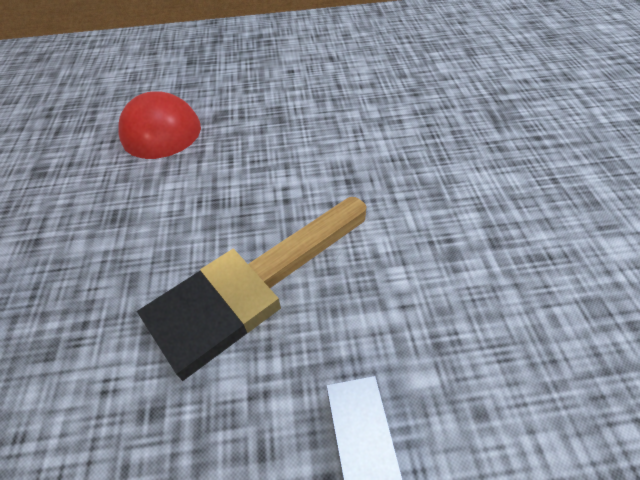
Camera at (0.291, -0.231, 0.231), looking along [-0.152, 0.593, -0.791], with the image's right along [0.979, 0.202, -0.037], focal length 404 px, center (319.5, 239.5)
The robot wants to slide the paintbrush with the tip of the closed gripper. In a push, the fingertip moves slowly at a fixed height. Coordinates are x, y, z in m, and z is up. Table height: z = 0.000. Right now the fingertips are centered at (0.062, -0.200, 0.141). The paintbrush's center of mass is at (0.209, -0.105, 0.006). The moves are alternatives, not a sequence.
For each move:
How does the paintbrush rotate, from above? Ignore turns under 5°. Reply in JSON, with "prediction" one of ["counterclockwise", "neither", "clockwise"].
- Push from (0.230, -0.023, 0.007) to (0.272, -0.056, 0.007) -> {"prediction": "clockwise"}
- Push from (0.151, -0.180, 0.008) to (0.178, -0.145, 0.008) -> {"prediction": "neither"}
